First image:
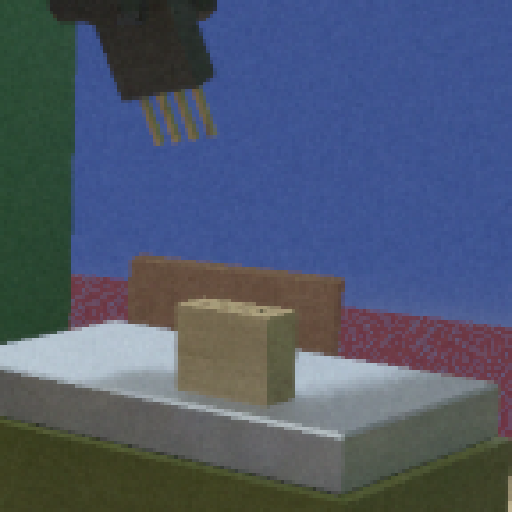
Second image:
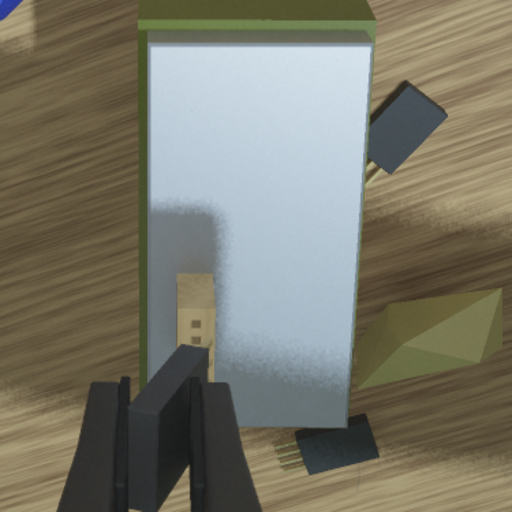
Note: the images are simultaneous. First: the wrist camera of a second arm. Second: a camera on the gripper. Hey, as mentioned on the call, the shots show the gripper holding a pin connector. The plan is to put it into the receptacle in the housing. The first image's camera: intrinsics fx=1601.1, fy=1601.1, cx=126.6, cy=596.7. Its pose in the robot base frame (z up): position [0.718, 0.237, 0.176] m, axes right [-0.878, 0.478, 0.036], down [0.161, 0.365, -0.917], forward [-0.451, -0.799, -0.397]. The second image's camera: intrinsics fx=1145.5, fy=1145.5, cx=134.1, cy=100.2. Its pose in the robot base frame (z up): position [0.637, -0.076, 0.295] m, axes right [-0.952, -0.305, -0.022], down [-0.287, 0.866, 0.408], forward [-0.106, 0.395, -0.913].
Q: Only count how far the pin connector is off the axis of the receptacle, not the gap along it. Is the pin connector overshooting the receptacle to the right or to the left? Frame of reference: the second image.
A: right
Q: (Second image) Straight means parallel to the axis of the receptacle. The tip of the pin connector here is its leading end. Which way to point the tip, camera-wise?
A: Toward the camera.
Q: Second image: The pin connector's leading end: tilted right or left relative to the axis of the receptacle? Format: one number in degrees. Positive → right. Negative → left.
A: 19
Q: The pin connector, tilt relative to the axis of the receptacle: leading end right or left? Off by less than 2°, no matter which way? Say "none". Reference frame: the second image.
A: right
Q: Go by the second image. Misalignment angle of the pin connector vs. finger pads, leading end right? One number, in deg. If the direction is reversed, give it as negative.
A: 19
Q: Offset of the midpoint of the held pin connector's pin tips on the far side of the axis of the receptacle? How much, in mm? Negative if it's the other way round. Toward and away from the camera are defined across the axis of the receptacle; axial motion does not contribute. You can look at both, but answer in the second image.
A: -10.4
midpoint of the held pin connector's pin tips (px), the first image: (186, 140)
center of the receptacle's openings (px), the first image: (235, 307)
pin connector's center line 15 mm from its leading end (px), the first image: (150, 39)
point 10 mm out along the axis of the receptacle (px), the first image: (235, 237)
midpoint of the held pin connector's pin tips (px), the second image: (208, 371)
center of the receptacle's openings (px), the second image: (196, 350)
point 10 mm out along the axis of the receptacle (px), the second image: (197, 381)
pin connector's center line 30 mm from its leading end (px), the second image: (144, 457)
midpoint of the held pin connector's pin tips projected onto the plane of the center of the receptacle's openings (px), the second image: (203, 299)
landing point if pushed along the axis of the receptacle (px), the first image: (186, 298)
